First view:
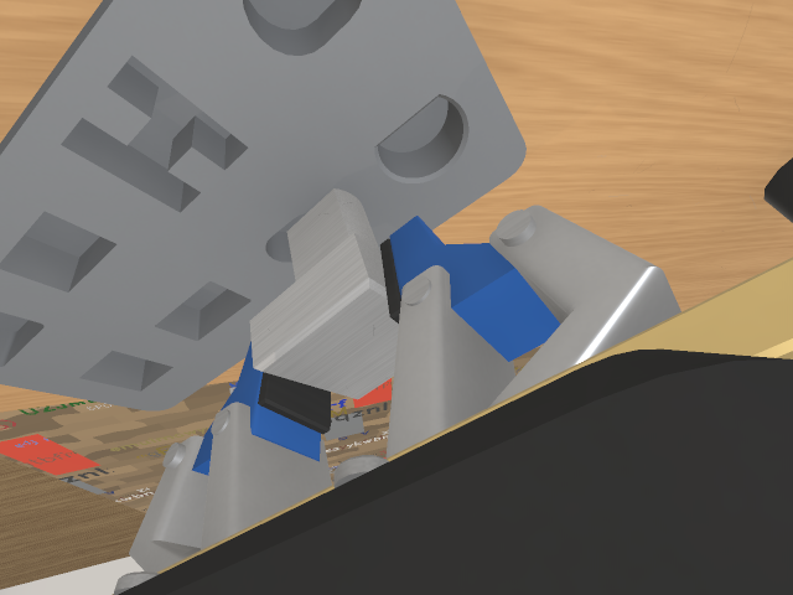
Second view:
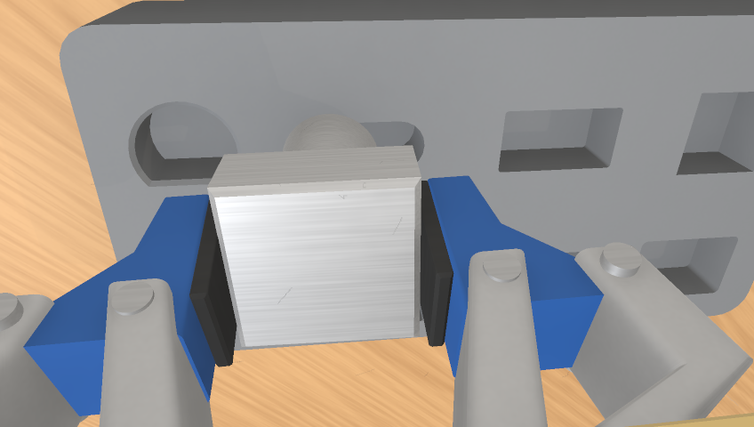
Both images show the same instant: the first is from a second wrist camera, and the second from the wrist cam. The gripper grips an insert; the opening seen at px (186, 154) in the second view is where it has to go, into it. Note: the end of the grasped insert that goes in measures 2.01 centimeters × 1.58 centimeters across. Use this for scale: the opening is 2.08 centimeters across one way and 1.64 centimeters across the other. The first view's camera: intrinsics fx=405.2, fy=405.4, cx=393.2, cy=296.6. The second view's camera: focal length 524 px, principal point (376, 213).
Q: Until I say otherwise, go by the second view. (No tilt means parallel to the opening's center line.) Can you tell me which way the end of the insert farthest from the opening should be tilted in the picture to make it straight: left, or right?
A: Right

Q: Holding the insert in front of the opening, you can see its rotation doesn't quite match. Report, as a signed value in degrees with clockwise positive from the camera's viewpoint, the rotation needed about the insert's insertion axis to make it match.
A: +2 degrees

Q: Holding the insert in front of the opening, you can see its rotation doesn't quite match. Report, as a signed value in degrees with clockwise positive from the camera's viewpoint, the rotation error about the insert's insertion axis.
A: -2 degrees

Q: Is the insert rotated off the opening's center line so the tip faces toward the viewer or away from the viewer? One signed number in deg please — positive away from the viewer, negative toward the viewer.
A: -1
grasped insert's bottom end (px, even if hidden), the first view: (325, 220)
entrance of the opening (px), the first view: (422, 142)
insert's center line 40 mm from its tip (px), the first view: (361, 349)
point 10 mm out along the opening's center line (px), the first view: (434, 167)
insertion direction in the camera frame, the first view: [-0.23, -0.77, 0.59]
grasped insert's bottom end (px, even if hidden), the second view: (331, 158)
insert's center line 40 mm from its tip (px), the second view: (323, 269)
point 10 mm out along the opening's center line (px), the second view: (175, 175)
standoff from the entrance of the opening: 2.4 mm
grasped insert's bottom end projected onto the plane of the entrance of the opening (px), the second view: (330, 153)
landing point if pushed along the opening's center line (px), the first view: (324, 214)

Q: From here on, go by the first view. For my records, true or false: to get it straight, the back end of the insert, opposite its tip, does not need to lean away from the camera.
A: False

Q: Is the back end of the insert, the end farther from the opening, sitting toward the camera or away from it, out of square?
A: Toward the camera
